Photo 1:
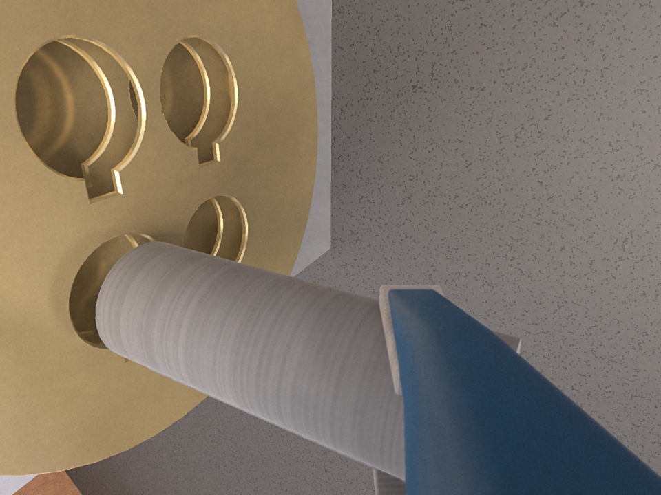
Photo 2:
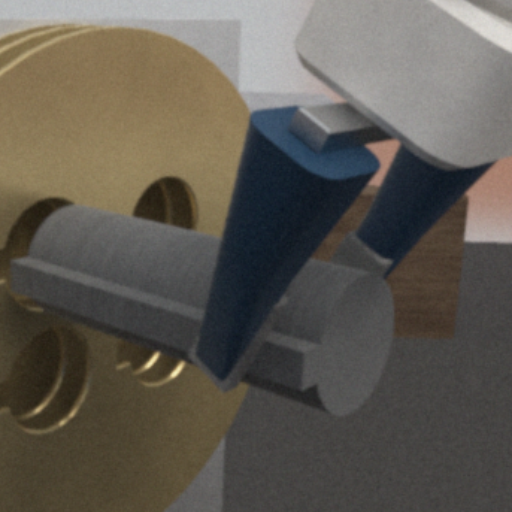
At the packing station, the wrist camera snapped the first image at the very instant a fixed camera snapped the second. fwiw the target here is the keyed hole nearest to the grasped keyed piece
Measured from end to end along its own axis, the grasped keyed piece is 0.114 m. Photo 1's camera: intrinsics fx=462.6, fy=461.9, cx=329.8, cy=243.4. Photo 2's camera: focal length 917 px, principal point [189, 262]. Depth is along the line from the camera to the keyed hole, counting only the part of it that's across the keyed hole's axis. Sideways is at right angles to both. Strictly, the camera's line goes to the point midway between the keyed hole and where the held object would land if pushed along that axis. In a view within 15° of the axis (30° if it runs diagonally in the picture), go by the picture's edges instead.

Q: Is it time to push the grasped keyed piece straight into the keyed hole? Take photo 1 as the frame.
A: Yes. It's lined up and straight, so push it straight in.
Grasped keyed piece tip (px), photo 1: [148, 298]
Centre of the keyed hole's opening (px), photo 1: [125, 290]
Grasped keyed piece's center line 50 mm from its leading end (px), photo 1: [271, 341]
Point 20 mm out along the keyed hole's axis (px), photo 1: [167, 305]
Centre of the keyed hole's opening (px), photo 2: [49, 254]
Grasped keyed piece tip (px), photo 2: [70, 260]
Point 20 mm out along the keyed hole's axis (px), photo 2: [88, 265]
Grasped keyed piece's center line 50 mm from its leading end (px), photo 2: [178, 292]
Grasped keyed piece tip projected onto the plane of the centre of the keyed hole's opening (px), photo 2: [49, 254]
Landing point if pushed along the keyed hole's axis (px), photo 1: [125, 290]
